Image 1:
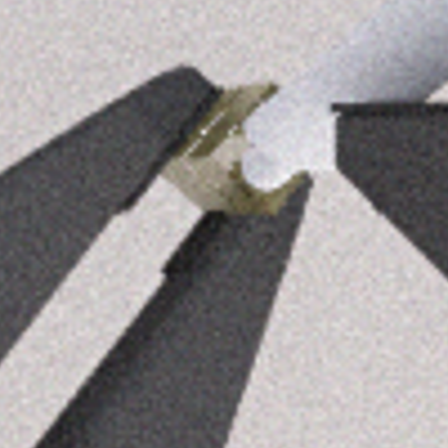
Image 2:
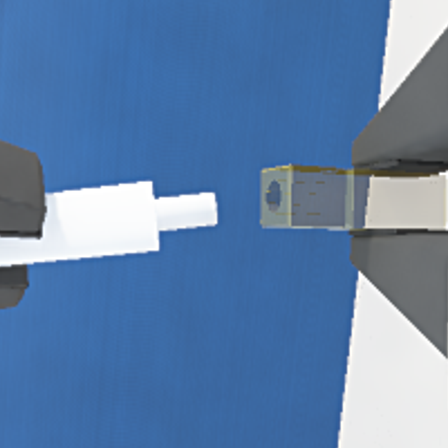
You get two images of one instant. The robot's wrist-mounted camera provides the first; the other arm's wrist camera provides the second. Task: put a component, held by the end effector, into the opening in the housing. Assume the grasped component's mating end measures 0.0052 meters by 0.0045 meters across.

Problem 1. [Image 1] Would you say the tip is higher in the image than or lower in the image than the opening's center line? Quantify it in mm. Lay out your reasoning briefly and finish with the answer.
Tip at (262, 168), opening at (274, 147)
Gap along the axis ≈ 11.4 mm
Pushed straight in, it lands at (227, 168)
Its miss has a component of 19.3 px down in the image
Scale that way ≈ 9.8 px/mm
Offset = 19.3 / 9.8 = 2.0 mm
So: 2.0 mm lower

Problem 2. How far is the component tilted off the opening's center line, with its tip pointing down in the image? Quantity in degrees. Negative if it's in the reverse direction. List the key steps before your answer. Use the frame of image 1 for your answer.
Tip at (262, 168)
30 mm back along its center line: (399, 56)
If it were straight, that would be at (381, 167)
The difference has a component of 110.7 px up in the image
At about 12.55 px/mm, that's 110.7 / 12.55 = 8.8 mm
Its rear end leans asin(8.8 / 30) = 17° that way, so its tip points down in the image
So: 17

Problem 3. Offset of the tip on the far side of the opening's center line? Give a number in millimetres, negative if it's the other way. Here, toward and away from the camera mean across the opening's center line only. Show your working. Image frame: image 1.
Image 1: tip at (262, 168), opening at (274, 147)
Image 2: tip at (214, 208), opening at (273, 196)
Let g be the gap along the axis, d the offset away from image 1's camera, and s the offset downward in image 1
s ≈ 2.0 mm
In image 1 it looks -1.2 mm out along the axis: 0.32 g + 0.95 d - 0.02 s = -1.2
In image 2 it looks 8.3 mm out along the axis: 0.91 g + 0.3 d - 0.3 s = 8.3
Solving: g = 11.5 mm, d = -5.1 mm
So: -5.1

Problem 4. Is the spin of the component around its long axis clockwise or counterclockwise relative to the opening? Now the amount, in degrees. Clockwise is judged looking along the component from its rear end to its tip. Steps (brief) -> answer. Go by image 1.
Across its tip, its midline runs from (241, 161) to (284, 174)
Matched to the opening, that would run from (244, 153) to (280, 182)
So it's rolled about 25° counterclockwise
So: 25° counterclockwise

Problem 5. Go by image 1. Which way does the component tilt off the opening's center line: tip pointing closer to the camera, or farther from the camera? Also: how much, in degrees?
5° closer

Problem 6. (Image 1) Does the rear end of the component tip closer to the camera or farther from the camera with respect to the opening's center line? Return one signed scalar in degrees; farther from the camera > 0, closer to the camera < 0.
5
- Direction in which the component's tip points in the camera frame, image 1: [-0.32, 0.34, 0.88]
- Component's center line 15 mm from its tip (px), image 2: (107, 220)
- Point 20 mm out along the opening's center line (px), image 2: (146, 190)
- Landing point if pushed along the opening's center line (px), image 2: (287, 211)

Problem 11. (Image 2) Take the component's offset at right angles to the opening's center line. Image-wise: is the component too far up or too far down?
Too far down

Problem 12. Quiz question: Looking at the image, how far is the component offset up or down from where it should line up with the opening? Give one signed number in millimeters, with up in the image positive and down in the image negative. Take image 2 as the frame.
-2.1 mm
